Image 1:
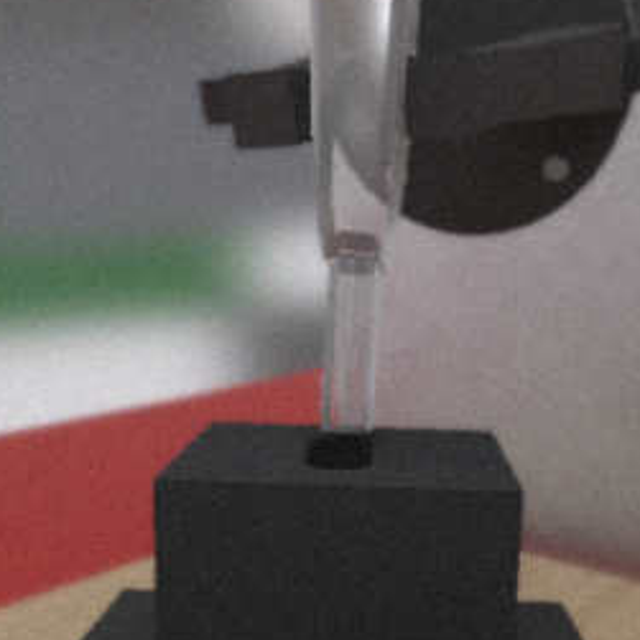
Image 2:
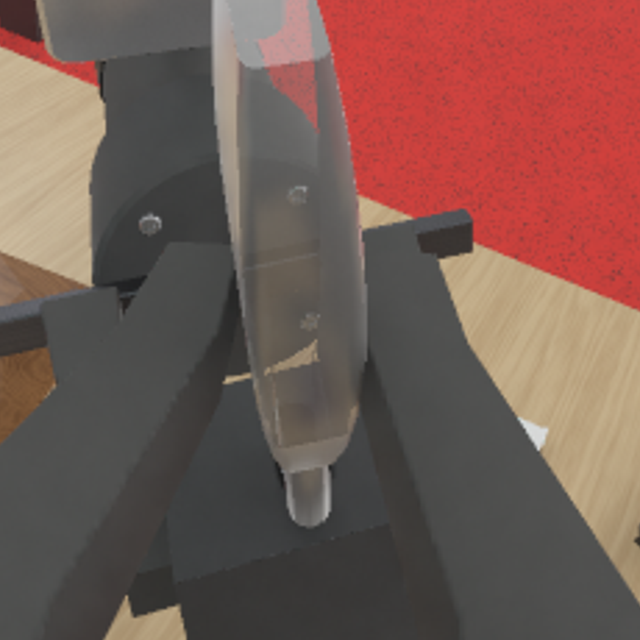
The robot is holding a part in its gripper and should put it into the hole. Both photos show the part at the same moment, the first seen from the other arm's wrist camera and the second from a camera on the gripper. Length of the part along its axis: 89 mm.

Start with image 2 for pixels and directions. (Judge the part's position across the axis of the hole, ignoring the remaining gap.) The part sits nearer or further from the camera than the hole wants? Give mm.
Nearer, 6.0 mm.
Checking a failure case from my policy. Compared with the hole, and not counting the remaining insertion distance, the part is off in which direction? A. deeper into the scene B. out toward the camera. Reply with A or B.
B
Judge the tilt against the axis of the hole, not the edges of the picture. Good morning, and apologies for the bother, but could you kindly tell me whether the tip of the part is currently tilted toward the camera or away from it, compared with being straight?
Away
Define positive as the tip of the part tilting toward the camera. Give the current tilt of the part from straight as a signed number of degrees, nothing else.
-10
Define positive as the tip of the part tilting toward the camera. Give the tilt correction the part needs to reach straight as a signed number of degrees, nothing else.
10
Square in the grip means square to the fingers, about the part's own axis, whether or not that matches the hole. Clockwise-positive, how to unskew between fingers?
+14°
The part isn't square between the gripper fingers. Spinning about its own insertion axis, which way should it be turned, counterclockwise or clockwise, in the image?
clockwise
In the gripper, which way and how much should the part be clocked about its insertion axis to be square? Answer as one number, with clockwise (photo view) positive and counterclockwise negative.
14°
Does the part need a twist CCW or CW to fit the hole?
It needs a 4° twist CCW.
